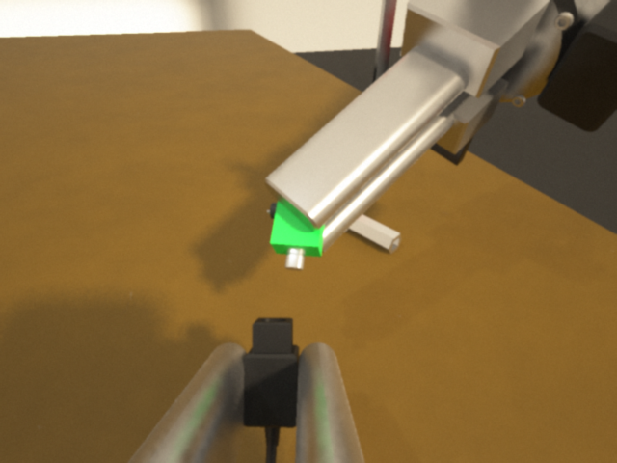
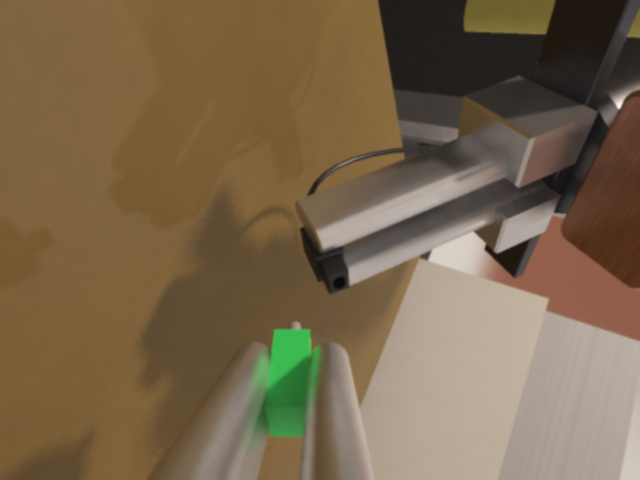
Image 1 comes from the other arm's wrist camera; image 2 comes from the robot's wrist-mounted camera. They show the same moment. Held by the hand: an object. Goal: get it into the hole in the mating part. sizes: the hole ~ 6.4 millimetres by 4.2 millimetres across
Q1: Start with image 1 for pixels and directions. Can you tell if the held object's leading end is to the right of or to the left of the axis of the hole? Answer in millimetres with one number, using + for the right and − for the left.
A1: 5

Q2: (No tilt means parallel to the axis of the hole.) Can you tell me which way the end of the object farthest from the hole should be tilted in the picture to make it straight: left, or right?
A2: Left

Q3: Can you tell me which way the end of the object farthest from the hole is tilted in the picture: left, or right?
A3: Right

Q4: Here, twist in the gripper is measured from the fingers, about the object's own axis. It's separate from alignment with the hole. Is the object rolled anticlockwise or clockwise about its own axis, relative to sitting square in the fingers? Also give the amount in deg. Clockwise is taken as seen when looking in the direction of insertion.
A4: 0°

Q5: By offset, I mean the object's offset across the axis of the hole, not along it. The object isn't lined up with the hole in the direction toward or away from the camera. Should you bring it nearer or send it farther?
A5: Nearer

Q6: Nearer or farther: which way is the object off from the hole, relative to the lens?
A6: Farther

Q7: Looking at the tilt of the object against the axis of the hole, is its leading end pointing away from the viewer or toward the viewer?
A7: toward

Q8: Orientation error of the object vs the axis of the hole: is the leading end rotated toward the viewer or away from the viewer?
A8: toward
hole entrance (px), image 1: (273, 320)
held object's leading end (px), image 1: (293, 269)
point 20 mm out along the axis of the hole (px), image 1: (274, 240)
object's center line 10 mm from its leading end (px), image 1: (298, 238)
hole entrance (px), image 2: (339, 282)
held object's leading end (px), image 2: (294, 327)
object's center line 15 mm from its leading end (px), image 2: (291, 376)
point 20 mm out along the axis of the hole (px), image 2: (366, 334)
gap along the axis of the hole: 12 mm
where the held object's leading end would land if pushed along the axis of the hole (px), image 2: (283, 295)
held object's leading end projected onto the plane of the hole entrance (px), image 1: (293, 308)
